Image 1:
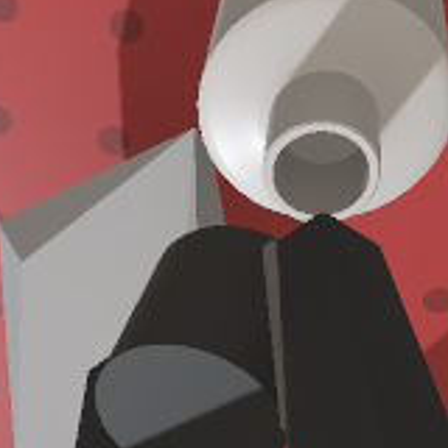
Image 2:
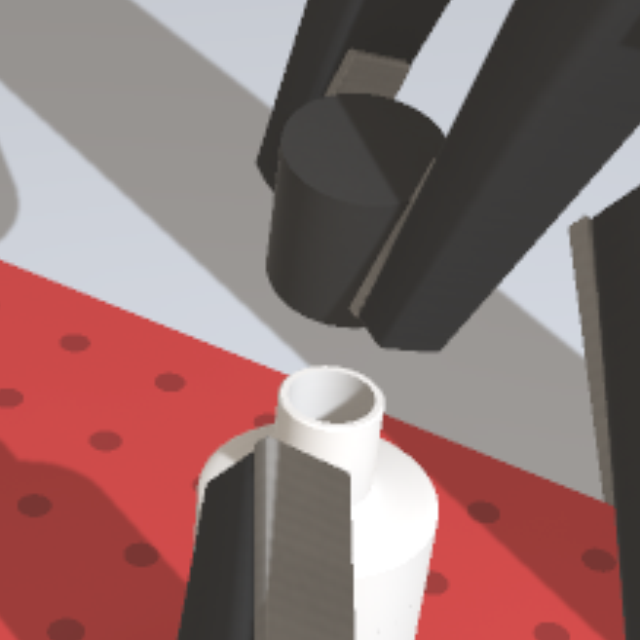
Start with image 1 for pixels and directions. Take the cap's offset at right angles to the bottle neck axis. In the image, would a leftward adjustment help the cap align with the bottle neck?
No
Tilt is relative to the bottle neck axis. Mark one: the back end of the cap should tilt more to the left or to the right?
right
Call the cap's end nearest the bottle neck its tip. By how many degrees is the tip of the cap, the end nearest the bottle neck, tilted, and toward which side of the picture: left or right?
10.3° to the right
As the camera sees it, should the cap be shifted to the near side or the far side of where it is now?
the near side
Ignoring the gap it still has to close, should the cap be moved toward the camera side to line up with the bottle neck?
Yes
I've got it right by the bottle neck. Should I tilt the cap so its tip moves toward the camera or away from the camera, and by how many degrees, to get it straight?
Tip away from the camera, 4.8°
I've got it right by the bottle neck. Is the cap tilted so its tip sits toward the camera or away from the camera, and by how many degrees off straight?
Tip toward the camera, 4.8°
